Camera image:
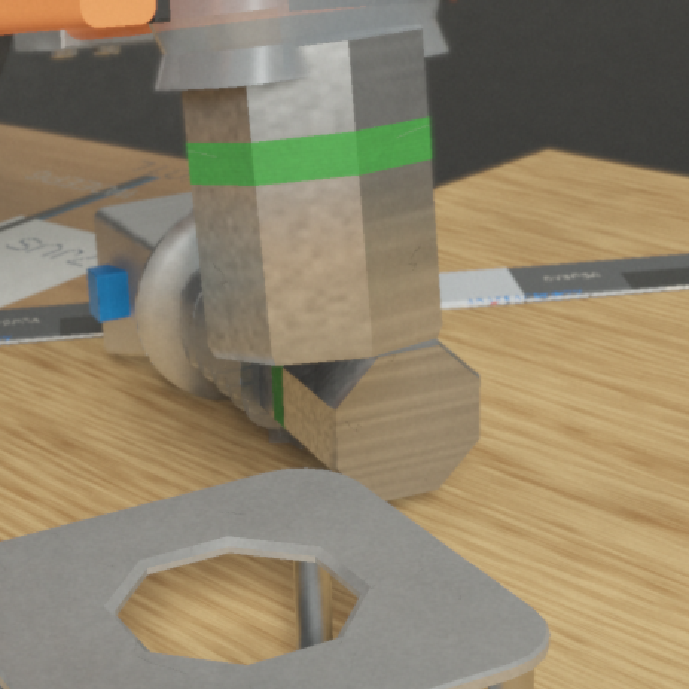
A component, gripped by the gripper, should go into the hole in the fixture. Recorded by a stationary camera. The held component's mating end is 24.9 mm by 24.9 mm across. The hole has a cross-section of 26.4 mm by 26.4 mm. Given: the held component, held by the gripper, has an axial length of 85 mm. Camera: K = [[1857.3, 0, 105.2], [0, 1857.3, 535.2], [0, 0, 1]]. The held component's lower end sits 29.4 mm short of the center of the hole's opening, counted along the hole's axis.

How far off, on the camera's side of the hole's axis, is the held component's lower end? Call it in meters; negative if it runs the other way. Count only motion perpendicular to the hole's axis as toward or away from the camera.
-0.004
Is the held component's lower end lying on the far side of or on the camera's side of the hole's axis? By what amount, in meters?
0.004 m to the far side
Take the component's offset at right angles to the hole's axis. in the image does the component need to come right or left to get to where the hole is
left
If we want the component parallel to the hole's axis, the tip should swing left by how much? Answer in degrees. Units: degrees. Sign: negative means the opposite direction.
3
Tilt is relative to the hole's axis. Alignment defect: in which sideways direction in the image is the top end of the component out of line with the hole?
Left
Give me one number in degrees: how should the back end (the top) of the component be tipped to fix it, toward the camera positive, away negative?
+10°
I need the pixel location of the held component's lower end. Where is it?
(326, 338)
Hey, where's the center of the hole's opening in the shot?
(236, 596)
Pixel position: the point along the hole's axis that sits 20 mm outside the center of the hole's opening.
(228, 437)
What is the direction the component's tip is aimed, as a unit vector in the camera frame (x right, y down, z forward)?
[0.12, 0.95, 0.29]
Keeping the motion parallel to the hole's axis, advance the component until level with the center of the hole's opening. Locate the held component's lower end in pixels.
(333, 575)
